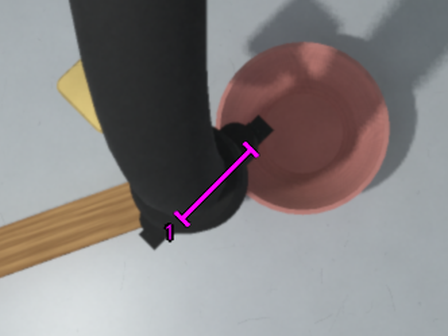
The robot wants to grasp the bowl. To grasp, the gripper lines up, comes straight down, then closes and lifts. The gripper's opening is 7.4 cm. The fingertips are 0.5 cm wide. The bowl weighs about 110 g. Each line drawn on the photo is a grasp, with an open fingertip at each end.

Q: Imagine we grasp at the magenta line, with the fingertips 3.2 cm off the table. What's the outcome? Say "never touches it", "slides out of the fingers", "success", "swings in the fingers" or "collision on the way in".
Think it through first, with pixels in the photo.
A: Open fingertips: (182, 218) and (250, 149)
Way in: clear.
The fingers overlap it by 1.7 cm from their tips.
Width at the pads: 1.5 cm
Once gripped, the pads press on it about 30° from head-on.
Weight: about 110 g
Center of mass: (302, 130), 5.9 cm horizontally from the middle of where it's gripped
That's more twist than the pads can resist.
Answer: swings in the fingers
